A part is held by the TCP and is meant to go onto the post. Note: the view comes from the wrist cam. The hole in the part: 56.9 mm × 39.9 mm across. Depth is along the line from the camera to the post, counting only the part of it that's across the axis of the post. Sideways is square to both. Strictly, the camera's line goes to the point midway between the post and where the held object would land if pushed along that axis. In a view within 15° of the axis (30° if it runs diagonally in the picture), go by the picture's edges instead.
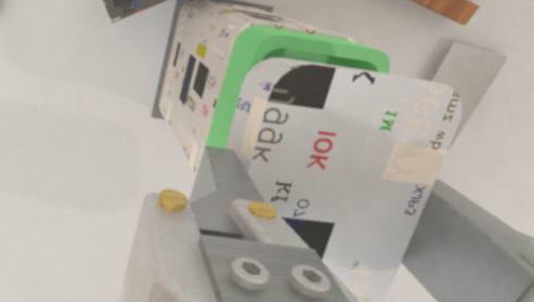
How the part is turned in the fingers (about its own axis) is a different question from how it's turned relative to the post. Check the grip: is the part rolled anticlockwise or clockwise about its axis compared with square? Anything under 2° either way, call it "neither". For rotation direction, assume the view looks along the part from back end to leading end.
neither
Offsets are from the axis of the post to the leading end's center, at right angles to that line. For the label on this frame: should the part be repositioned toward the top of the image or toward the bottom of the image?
Top
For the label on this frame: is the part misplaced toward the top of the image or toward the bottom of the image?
Bottom
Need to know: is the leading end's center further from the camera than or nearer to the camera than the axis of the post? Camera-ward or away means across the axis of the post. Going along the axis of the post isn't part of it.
nearer
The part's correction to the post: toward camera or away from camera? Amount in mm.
Away from camera, 4.5 mm.
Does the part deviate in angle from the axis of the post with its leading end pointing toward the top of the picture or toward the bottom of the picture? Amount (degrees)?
down, 7°
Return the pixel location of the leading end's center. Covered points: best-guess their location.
[299, 185]
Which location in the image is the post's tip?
[294, 137]
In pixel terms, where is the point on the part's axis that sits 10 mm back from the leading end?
[321, 201]
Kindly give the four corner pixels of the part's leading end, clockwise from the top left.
[249, 52], [420, 78], [339, 292], [192, 279]
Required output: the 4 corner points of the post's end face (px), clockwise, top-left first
[261, 31], [397, 52], [322, 223], [207, 209]
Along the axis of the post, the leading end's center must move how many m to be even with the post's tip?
0.0242 m
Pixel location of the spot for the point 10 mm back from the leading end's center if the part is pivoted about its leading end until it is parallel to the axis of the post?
[318, 205]
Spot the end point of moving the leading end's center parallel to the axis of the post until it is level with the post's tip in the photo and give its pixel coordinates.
[263, 147]
